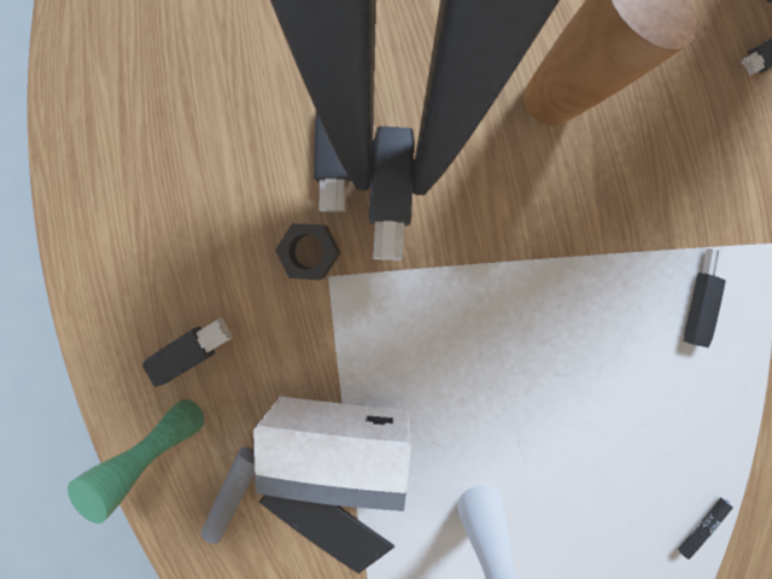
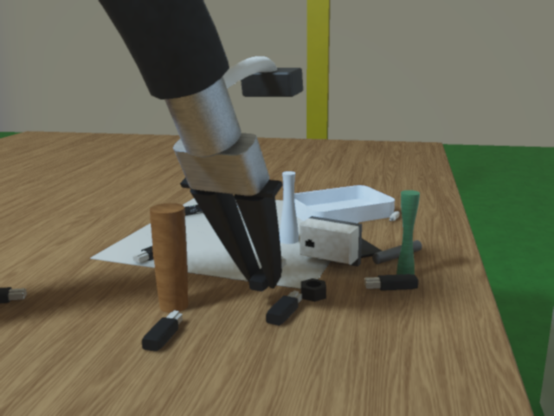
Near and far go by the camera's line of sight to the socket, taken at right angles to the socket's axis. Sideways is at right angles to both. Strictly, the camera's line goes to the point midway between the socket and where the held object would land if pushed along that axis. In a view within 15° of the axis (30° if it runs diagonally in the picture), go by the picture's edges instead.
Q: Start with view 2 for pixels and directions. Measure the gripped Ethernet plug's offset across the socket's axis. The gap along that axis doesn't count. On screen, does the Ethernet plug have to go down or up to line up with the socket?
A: Down
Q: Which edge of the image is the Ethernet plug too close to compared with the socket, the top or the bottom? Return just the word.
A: top
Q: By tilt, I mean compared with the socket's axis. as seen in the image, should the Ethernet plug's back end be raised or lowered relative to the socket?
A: it should be raised.
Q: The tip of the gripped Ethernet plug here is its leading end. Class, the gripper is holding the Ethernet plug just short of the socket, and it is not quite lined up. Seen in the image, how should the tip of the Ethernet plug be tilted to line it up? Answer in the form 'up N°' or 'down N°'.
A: down 6°
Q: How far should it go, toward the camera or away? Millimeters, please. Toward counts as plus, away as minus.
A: -5 mm
